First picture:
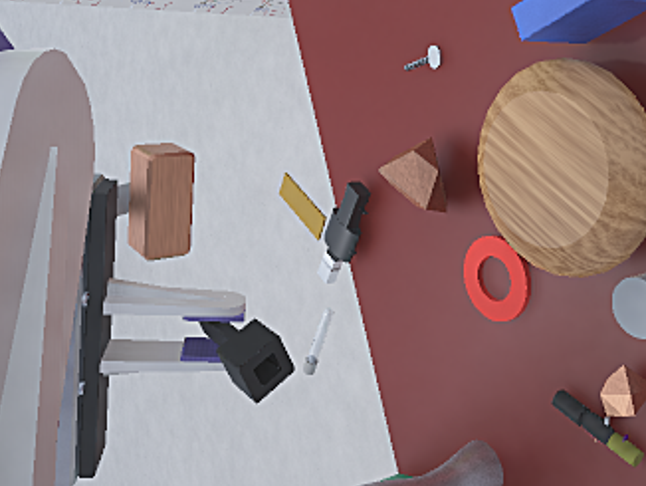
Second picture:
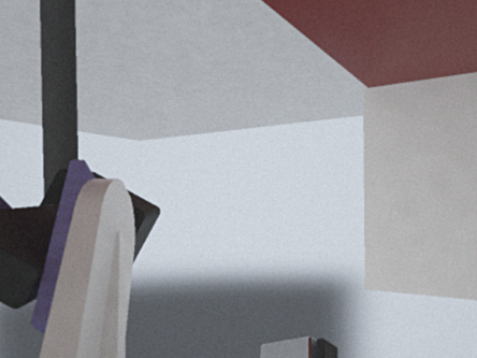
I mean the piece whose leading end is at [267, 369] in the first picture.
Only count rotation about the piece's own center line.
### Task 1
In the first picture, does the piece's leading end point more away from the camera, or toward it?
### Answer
toward
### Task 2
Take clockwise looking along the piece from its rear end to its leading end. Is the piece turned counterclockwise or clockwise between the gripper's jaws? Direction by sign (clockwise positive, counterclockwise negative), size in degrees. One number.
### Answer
30
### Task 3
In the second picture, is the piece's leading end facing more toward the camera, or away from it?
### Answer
away
